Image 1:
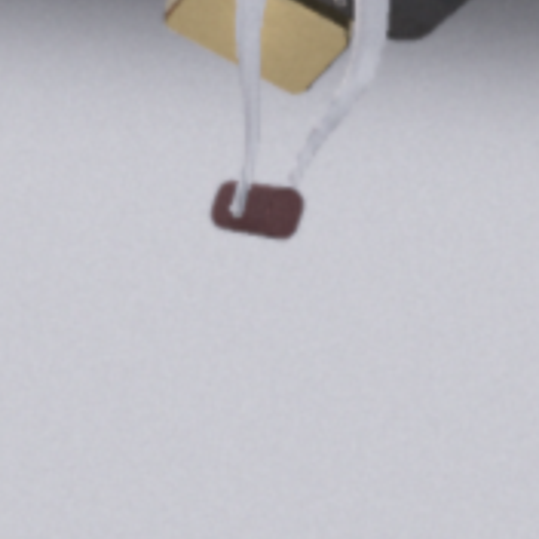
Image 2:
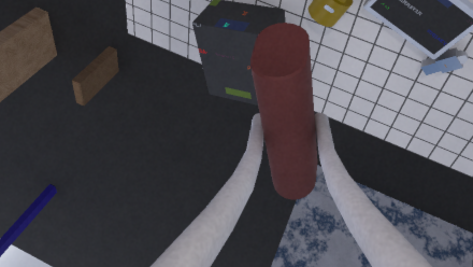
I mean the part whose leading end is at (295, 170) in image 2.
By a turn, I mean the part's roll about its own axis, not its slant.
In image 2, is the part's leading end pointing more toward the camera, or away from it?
Away
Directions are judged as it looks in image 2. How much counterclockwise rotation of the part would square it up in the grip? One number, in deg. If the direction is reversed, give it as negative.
7
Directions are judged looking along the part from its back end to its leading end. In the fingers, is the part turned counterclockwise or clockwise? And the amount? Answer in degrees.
Clockwise, 7°
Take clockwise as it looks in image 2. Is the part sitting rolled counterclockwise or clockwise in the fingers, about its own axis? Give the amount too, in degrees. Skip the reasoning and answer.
Clockwise, 7°
